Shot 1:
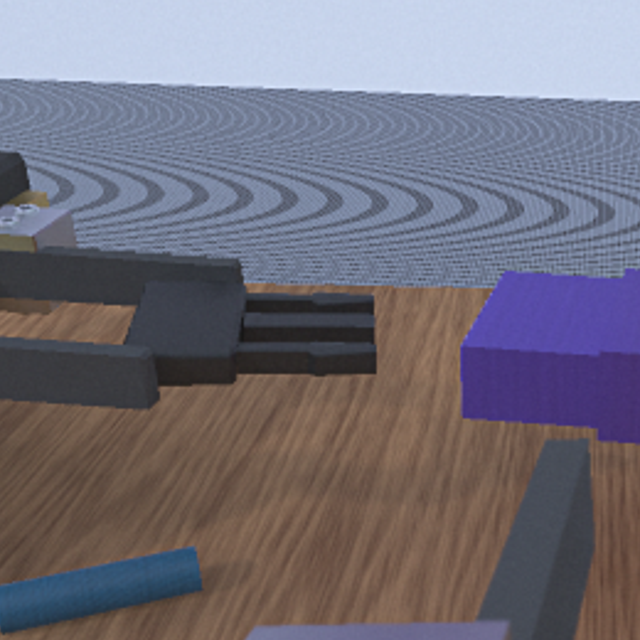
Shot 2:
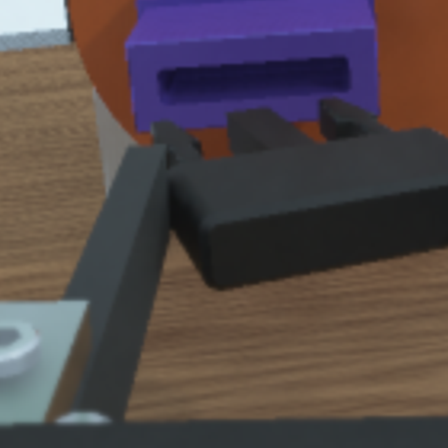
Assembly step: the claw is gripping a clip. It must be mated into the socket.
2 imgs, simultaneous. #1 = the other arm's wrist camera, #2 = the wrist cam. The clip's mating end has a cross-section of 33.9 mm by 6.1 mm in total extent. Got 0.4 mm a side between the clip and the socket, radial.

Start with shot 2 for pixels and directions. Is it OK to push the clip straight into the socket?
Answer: No. Tilt the clip's tail end 16.8° to the left and 7.7° away from the viewer, pivoting on its leading end. Then guide it straight in.
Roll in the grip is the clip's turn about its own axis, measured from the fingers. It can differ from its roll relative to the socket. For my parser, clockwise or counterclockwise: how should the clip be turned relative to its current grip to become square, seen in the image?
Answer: clockwise
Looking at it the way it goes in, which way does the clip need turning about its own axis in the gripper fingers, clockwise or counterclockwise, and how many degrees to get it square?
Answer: 2.7° clockwise
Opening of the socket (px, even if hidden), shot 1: (483, 340)
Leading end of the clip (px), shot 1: (375, 332)
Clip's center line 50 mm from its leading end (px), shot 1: (137, 330)
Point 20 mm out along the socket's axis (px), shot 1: (397, 333)
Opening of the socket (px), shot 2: (253, 80)
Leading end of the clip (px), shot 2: (247, 127)
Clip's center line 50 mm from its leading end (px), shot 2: (365, 227)
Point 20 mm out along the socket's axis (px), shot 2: (249, 116)
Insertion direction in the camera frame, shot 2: [0.00, -0.27, 0.96]
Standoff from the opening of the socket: 25.1 mm
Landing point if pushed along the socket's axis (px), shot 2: (253, 81)
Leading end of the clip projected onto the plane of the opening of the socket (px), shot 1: (484, 340)
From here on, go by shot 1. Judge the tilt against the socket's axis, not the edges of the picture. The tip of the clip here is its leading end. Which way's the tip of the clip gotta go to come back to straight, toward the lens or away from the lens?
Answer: Toward
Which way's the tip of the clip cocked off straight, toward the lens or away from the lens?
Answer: Away
